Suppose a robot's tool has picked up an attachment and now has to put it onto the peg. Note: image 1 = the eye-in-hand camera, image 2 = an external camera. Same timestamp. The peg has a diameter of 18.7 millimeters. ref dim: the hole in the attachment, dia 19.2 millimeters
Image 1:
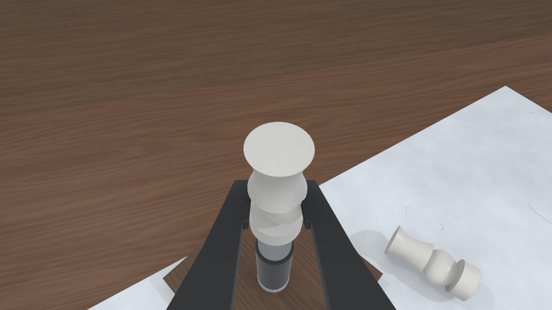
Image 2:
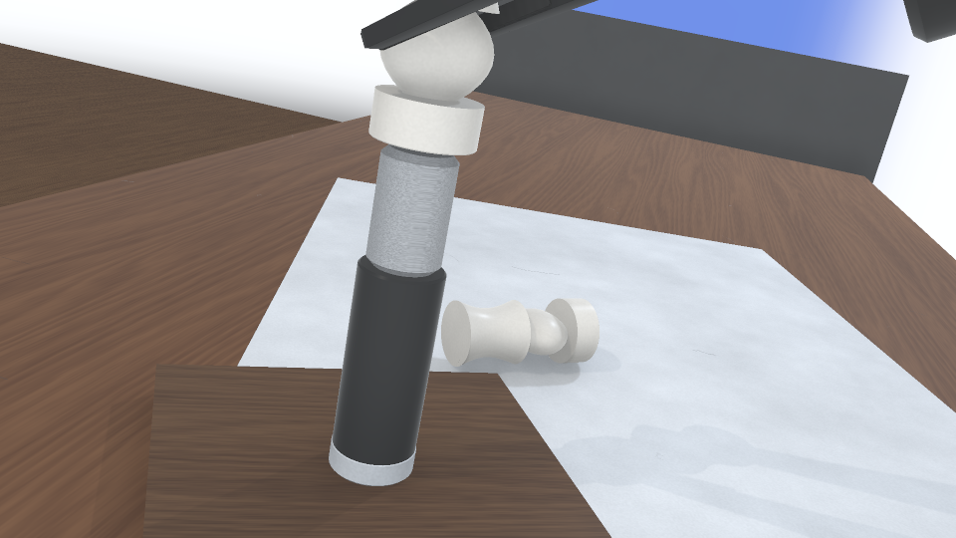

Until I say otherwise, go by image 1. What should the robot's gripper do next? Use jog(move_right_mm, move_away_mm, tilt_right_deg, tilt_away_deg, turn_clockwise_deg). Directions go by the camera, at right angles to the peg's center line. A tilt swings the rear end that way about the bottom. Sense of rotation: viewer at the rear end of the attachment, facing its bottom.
jog(0.0, 0.0, 0, 0, 0)
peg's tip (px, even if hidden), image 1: (275, 222)
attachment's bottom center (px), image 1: (275, 220)
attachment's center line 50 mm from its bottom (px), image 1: (278, 158)
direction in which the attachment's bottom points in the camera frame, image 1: [0.00, 0.63, 0.78]
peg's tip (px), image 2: (421, 149)
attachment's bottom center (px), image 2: (422, 141)
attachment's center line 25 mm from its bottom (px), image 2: (440, 32)
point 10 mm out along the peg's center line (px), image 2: (428, 107)
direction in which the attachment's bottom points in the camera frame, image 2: [-0.18, 0.93, 0.32]
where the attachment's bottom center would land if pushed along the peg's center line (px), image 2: (421, 149)
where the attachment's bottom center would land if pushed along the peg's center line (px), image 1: (275, 222)
